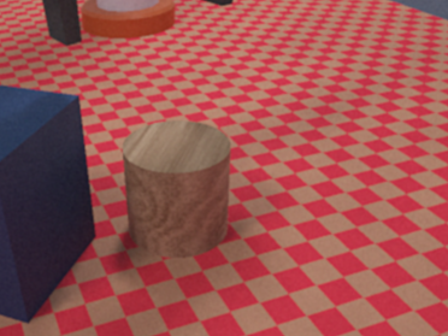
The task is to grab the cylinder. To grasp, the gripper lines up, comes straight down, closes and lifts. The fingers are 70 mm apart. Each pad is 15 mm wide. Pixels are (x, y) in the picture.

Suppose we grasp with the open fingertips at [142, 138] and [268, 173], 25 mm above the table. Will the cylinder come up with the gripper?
No.
